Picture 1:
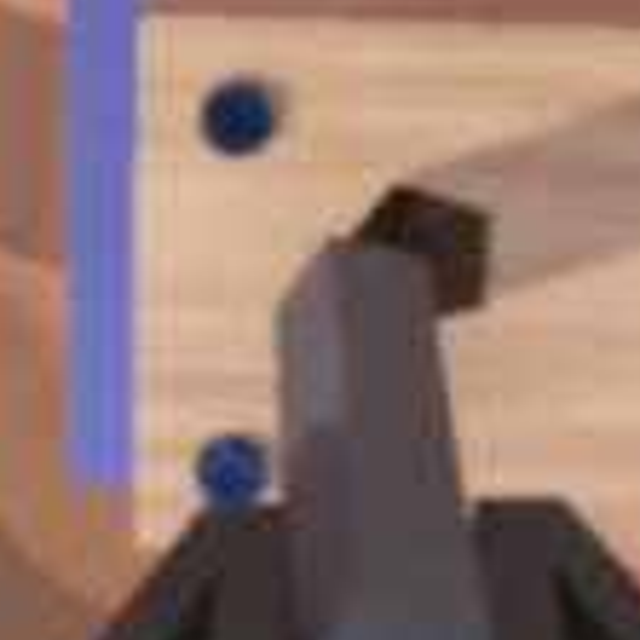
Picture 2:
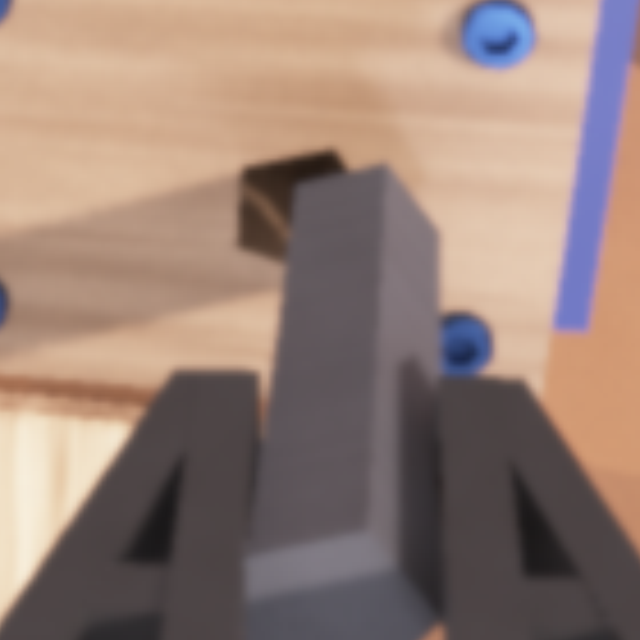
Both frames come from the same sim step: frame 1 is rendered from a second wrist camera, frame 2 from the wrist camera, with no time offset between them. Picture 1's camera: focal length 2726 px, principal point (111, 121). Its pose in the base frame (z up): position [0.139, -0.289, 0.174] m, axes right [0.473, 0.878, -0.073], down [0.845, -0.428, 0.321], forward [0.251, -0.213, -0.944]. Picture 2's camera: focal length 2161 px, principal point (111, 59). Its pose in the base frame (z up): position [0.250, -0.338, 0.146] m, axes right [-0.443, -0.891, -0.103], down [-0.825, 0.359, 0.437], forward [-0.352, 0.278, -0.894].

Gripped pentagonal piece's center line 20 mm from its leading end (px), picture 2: (347, 411)
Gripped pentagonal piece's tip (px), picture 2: (360, 229)
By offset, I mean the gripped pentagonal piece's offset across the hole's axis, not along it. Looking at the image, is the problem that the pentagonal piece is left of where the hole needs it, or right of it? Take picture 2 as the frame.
It's right of it.
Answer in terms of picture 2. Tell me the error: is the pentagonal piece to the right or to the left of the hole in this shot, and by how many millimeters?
To the right, 3.4 millimeters
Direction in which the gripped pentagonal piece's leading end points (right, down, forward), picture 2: [0.14, -0.38, 0.91]
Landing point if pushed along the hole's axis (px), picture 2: (360, 196)
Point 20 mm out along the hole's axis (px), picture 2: (294, 404)
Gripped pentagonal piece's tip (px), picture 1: (358, 306)
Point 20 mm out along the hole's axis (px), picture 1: (432, 410)
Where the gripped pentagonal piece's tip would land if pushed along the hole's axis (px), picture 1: (357, 280)
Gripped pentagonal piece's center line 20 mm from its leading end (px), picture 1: (378, 490)
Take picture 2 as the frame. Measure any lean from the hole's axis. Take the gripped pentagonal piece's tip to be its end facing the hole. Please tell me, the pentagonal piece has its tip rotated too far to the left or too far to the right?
Too far to the right.
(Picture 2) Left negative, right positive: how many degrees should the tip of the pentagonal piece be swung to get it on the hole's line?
-2°
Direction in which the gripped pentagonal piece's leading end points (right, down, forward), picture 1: [0.04, -0.37, 0.93]
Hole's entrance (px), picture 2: (303, 212)
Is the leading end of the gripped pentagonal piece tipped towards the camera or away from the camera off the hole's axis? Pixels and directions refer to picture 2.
Away
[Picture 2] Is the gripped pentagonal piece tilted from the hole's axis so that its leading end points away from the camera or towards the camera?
Away
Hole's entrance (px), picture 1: (418, 258)
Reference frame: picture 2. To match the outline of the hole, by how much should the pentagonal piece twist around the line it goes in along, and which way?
Clockwise, 4°.
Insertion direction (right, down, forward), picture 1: [0.07, -0.32, 0.94]
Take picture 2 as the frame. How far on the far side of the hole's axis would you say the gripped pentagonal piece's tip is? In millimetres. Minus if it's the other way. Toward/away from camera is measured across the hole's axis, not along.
-1.2
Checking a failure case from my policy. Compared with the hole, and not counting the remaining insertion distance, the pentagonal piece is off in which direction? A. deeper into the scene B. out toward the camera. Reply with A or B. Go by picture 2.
B
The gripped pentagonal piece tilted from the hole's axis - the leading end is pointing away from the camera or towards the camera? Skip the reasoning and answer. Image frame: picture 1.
Towards
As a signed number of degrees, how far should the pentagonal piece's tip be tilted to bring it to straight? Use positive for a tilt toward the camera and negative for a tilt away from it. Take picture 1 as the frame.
-3°
